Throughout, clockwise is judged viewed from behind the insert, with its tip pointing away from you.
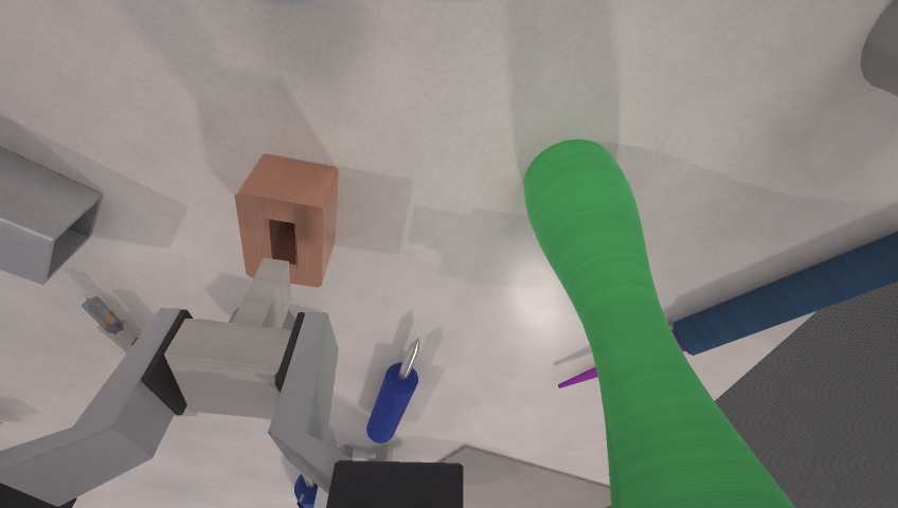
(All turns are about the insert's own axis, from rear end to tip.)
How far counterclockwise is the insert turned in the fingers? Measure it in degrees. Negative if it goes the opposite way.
-10
